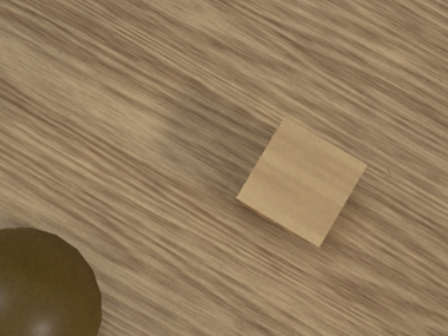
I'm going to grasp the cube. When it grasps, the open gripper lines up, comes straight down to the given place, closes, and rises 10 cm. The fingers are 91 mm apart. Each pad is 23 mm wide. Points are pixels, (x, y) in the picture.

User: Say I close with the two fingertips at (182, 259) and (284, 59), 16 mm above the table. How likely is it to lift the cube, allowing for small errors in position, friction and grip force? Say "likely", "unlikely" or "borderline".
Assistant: borderline
